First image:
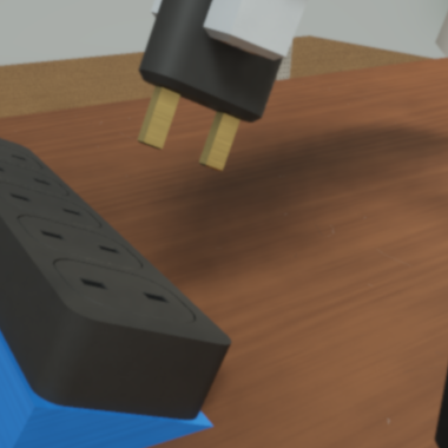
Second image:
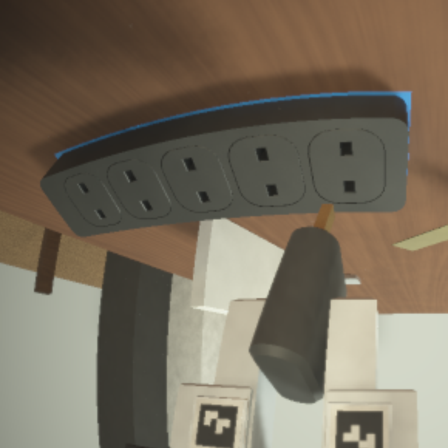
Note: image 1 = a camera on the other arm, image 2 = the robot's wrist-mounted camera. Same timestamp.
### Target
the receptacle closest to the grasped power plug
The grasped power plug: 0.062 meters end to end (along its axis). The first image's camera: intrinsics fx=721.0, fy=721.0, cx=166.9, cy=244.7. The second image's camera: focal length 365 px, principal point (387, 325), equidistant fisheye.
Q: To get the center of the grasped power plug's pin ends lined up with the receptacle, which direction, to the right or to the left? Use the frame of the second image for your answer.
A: right
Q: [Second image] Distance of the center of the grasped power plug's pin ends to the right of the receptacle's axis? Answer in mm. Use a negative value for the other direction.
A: -2.5
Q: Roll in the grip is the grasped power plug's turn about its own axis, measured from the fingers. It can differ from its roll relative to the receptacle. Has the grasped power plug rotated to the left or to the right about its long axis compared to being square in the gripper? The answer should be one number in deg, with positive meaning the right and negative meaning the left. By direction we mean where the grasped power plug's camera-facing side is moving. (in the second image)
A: 0
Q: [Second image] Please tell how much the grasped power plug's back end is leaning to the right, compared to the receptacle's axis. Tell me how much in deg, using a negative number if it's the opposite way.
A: -7
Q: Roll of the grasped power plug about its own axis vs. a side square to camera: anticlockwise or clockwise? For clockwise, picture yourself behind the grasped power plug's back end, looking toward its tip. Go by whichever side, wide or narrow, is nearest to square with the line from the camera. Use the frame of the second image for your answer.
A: anticlockwise
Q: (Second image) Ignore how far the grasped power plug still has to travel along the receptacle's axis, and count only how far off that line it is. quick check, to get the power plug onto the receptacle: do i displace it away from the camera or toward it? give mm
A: away from the camera, 0.9 mm
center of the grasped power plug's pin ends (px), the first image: (180, 157)
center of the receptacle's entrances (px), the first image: (125, 290)
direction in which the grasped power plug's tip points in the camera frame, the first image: [-0.32, 0.94, 0.10]
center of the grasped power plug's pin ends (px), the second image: (332, 231)
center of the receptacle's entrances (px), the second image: (347, 168)
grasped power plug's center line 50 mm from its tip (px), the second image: (297, 348)
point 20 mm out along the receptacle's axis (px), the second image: (343, 195)
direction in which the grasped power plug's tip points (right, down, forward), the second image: [0.14, -0.86, 0.50]
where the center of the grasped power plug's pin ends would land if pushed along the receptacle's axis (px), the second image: (342, 166)
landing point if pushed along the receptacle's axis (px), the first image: (126, 287)
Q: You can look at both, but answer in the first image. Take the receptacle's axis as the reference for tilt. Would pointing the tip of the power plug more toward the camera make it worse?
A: Yes
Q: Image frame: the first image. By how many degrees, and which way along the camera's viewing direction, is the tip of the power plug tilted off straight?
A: 6° toward the camera
